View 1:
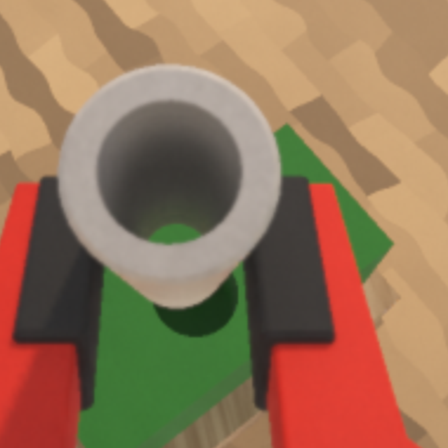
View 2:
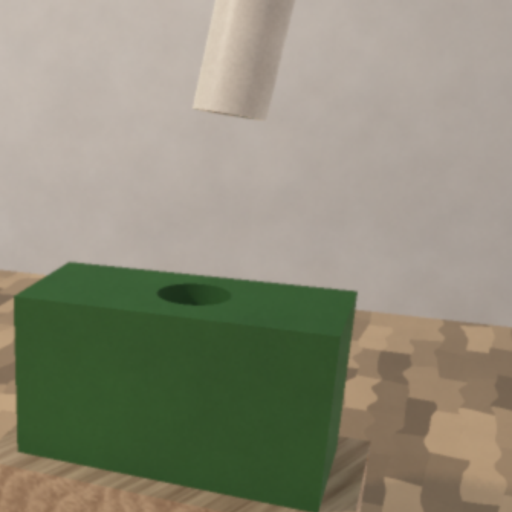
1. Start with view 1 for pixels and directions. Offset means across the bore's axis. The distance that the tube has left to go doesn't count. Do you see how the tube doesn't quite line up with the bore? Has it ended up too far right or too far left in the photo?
It's ended up too far left.
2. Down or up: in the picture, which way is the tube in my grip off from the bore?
down
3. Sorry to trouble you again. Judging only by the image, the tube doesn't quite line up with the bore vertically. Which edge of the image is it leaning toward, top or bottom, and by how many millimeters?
Bottom, 3.8 mm
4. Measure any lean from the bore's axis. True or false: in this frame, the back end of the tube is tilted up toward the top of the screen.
False
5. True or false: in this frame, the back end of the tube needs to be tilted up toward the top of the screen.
True
